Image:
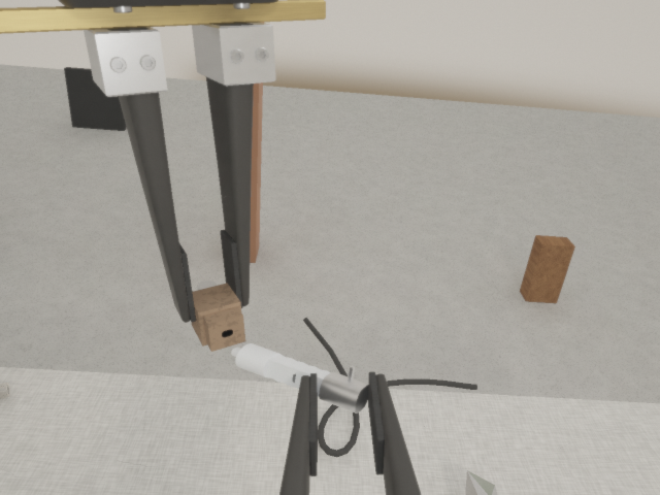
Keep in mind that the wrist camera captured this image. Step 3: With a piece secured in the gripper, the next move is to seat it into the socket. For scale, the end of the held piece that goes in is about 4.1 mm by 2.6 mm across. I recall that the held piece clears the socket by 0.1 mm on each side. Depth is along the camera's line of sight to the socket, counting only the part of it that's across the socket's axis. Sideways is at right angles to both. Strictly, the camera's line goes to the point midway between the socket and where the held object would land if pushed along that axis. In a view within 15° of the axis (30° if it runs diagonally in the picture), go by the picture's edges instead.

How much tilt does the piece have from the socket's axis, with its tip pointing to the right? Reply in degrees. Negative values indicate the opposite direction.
-31
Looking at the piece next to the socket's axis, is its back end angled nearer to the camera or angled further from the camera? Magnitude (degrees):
Further, 13°
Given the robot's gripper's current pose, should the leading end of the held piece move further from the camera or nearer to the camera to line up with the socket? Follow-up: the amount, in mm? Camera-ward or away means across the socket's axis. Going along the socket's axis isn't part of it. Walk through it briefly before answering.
Tip at (234, 351), socket at (227, 333)
Gap along the axis ≈ 7.7 mm
Pushed straight in, it lands at (227, 339)
Its miss has a component of 5.6 px further from the camera
Scale that way ≈ 2.16 px/mm
Offset = 5.6 / 2.16 = 2.6 mm
=> Nearer, 2.6 mm
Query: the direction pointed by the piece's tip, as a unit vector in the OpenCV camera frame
[-0.88, -0.22, 0.43]
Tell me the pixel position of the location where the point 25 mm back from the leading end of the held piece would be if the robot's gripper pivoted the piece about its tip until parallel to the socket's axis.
(259, 393)
